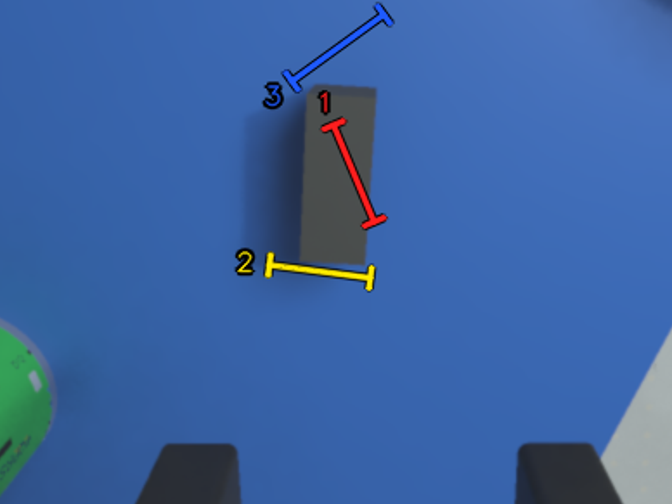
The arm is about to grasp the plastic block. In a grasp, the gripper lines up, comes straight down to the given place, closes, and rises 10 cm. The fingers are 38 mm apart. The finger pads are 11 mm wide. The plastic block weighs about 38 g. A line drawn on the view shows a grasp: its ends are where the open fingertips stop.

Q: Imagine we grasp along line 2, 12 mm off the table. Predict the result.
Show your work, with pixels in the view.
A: Open fingertips: (269, 264) and (370, 277)
Way in: clear.
Between the pads: nothing. They close 6 mm to the side of it.
Answer: The fingers miss it, and close on air.
